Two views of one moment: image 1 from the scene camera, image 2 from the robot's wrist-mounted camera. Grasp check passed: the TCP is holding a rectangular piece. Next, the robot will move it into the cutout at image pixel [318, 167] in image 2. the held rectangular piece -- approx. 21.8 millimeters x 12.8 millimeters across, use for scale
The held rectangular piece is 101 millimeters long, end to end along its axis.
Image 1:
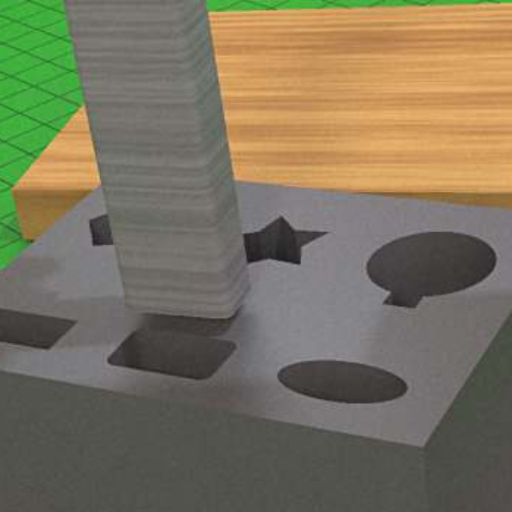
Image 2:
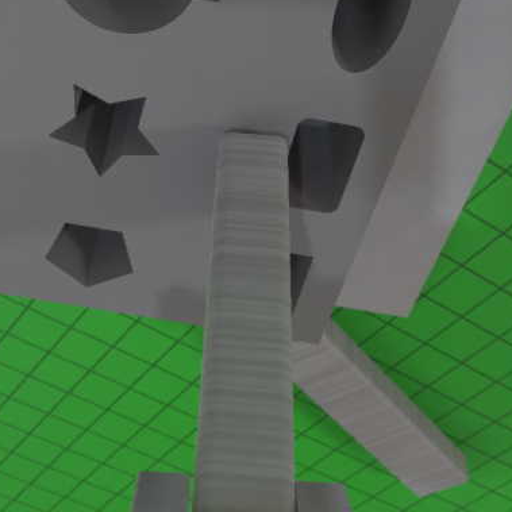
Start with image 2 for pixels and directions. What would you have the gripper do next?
Roll the rectangular piece 6.2° clockwise, as seen from its tail end. Move the rectangular piece 14 mm right. Then slide it straight in.
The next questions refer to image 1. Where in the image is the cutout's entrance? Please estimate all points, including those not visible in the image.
[171, 353]
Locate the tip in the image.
[189, 297]
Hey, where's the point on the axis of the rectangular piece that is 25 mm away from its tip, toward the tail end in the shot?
[167, 177]
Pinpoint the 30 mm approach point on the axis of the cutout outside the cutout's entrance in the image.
[143, 206]
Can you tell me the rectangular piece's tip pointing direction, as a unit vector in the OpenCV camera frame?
[0.13, 0.82, 0.55]
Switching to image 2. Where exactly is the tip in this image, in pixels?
[249, 179]
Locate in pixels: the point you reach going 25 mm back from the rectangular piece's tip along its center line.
[246, 270]
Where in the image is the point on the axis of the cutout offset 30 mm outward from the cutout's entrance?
[325, 276]
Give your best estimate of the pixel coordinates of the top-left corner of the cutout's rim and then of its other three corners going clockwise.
[299, 116], [368, 128], [335, 214], [273, 204]
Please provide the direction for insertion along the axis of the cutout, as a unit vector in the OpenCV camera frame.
[0.07, -0.69, 0.72]
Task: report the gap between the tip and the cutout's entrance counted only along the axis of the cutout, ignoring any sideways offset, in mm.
4
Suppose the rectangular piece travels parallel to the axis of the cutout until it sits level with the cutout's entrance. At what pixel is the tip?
[249, 168]
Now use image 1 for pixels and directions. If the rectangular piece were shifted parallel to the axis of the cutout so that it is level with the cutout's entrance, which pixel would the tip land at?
[192, 314]
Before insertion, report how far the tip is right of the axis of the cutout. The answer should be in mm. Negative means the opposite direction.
5
